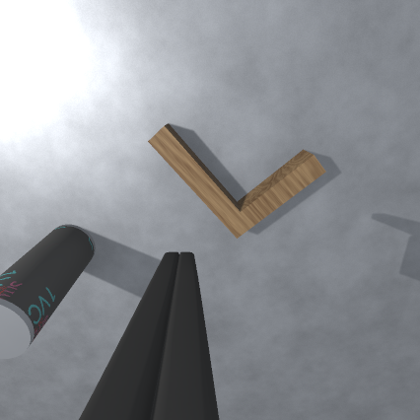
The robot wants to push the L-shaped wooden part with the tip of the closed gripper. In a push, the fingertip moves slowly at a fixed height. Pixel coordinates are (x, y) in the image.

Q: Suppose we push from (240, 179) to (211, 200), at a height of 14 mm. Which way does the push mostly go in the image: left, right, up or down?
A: left

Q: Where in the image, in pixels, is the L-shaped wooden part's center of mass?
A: (233, 184)

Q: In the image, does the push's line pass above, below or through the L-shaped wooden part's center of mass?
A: Through it

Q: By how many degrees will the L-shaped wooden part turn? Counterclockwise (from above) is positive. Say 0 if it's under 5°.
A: 0
